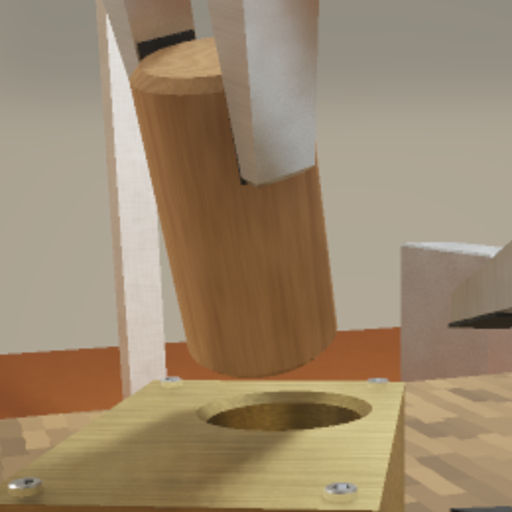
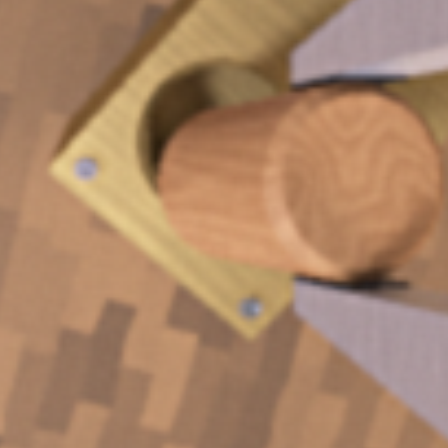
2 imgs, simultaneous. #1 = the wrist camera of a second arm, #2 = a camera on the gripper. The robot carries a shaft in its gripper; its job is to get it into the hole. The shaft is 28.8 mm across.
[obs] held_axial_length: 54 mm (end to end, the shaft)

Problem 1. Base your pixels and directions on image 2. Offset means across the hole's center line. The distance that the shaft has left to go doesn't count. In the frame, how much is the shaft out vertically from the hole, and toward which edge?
5 mm, toward the bottom edge
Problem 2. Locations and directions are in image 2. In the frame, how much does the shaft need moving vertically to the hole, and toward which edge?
5 mm, toward the top edge
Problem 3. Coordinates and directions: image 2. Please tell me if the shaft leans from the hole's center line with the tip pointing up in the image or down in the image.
Down
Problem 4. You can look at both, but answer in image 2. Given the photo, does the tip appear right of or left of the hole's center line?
Right
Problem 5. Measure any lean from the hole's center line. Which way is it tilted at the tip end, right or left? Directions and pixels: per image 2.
left
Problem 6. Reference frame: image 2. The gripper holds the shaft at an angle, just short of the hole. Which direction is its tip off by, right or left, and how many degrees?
Left, 16 degrees
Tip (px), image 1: (264, 343)
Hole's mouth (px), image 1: (284, 409)
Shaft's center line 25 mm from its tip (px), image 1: (243, 223)
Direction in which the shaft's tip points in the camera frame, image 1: [0.09, 0.82, 0.57]
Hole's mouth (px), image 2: (220, 141)
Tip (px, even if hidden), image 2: (227, 183)
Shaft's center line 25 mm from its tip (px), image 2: (280, 182)
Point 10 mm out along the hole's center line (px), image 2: (223, 152)
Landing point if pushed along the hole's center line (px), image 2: (223, 168)
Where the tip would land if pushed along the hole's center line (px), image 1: (266, 404)
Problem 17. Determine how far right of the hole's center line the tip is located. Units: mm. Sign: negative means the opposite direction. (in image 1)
-3
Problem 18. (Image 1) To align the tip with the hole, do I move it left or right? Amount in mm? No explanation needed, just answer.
3 mm right
